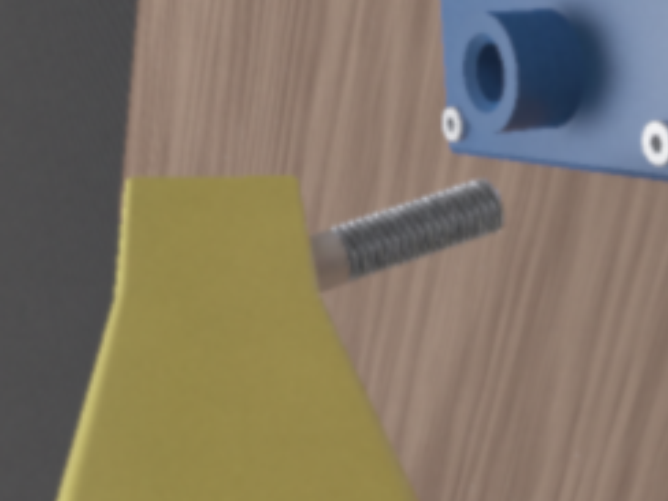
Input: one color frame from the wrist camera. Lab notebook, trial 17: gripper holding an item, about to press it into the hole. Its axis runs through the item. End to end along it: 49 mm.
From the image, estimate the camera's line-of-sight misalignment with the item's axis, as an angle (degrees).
63.8

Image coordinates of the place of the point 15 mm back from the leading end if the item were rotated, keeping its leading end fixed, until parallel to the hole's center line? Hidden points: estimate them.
[396, 215]

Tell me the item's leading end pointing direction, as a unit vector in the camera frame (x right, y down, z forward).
[0.92, -0.25, 0.29]

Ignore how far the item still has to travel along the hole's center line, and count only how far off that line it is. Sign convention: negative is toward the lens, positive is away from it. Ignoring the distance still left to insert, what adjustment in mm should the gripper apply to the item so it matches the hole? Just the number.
3.6

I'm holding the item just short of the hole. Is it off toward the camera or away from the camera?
It's off toward the camera.

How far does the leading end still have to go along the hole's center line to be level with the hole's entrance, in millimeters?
3.3 mm

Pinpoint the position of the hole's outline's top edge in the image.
[479, 42]

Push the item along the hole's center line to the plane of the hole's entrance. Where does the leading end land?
[511, 202]

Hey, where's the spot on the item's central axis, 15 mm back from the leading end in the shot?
[397, 236]

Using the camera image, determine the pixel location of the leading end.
[491, 204]

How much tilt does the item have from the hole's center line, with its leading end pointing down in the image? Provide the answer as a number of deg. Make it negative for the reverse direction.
-11.0

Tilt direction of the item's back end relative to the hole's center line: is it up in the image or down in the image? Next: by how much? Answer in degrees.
11.0° down

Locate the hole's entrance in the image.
[483, 73]
